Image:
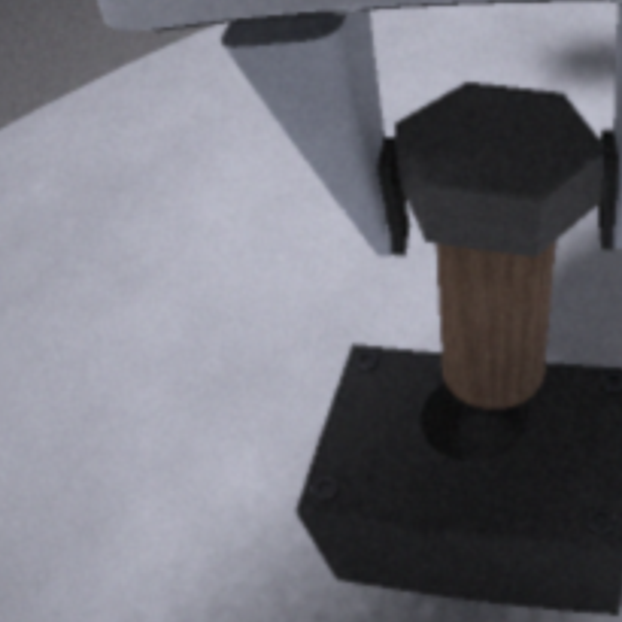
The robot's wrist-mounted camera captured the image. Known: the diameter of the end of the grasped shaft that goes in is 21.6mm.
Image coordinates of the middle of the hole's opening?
(473, 416)

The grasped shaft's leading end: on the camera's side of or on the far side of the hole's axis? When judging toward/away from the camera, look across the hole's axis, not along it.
far side

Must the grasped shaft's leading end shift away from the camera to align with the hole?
no

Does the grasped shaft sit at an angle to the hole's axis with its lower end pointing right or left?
left

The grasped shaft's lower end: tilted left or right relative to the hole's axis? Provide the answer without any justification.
left

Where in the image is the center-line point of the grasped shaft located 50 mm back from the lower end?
(497, 184)

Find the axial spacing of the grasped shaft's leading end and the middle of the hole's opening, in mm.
4 mm

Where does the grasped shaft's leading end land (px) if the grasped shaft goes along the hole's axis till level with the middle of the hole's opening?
(494, 381)
